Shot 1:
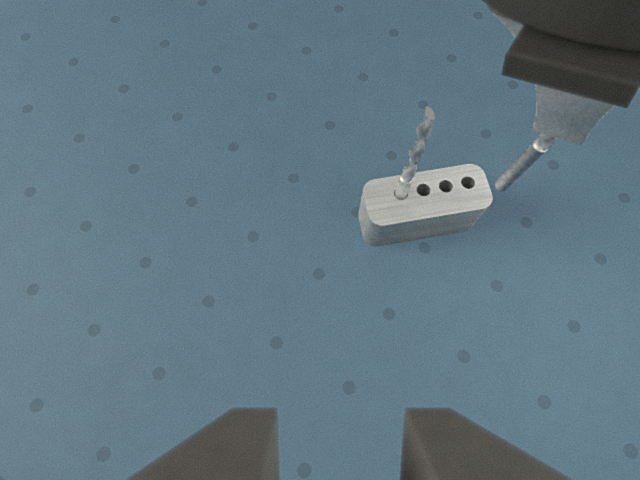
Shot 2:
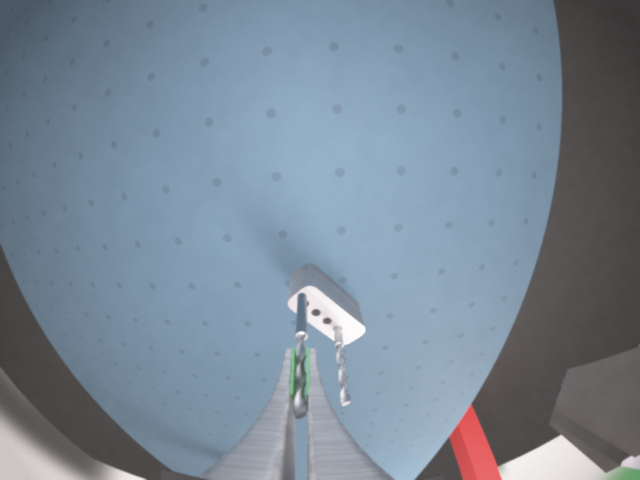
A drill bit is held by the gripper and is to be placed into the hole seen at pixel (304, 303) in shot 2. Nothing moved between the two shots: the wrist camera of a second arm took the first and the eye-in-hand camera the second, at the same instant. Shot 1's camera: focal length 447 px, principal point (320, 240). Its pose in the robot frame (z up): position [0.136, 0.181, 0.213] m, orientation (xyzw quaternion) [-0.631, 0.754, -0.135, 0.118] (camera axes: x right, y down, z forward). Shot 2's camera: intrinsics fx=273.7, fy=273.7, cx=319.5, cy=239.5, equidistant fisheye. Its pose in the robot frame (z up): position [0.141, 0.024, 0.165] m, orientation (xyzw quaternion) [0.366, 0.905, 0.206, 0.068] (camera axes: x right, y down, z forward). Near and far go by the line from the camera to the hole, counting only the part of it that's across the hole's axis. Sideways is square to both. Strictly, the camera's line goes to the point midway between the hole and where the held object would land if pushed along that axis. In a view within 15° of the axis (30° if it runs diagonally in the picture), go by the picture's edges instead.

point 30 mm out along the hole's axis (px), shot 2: (303, 337)
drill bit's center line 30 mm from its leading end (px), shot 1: (534, 152)
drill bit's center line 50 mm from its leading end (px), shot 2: (301, 358)
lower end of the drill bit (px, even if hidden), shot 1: (500, 185)
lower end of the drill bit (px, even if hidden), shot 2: (302, 296)
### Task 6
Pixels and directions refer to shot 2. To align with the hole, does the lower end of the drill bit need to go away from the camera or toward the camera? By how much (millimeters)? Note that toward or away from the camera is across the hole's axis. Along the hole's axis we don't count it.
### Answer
away, 12.6 mm
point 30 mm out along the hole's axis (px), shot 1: (490, 147)
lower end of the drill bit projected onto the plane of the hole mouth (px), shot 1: (493, 195)
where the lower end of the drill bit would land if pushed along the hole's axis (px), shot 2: (302, 287)
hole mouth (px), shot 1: (468, 182)
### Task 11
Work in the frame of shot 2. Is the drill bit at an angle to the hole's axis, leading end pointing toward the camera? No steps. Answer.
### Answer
no
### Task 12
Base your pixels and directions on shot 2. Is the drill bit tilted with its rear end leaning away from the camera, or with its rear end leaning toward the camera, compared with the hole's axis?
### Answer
toward
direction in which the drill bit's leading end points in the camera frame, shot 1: [-0.03, 0.31, 0.95]
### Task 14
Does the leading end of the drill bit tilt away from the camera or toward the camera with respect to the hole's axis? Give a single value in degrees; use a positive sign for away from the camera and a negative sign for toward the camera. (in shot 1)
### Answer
1
